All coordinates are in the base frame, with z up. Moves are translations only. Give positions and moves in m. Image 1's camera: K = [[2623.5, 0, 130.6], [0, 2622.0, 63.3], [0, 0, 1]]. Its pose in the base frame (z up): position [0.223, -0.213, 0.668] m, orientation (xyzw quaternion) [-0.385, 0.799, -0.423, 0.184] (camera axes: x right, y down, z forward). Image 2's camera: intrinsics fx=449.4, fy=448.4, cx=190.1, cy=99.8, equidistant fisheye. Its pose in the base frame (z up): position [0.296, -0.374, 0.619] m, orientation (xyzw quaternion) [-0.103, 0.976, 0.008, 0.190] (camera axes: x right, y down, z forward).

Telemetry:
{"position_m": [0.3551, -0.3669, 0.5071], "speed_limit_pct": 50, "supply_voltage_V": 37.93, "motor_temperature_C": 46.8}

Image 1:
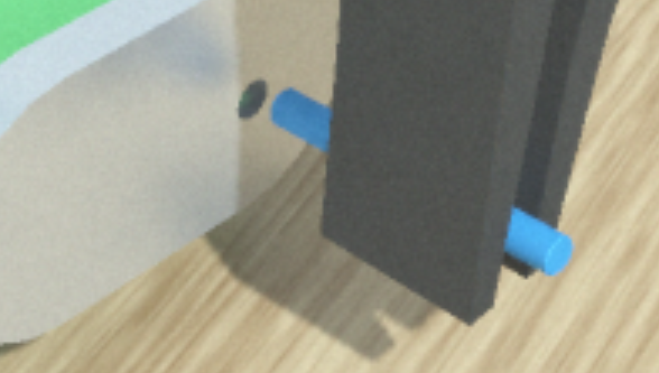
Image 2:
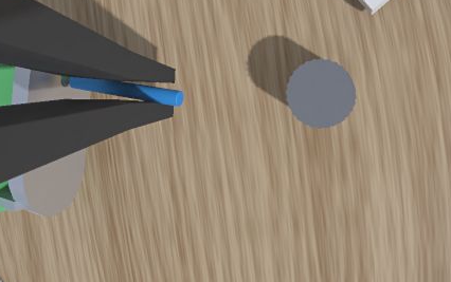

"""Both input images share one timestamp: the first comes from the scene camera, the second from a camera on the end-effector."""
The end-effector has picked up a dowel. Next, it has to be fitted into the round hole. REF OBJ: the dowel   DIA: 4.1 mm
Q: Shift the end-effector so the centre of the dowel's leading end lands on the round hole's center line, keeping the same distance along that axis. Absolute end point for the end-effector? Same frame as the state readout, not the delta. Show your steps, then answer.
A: Now at [0.3551, -0.3669, 0.5071]
Move by [0.0000, -0.0003, -0.0016]
x: 0.3551 + 0.0000 = 0.3551
y: -0.3669 - 0.0003 = -0.3672
z: 0.5071 - 0.0016 = 0.5055
Final answer: [0.3551, -0.3672, 0.5055]

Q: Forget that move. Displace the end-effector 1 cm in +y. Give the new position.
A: [0.3551, -0.3569, 0.5071]
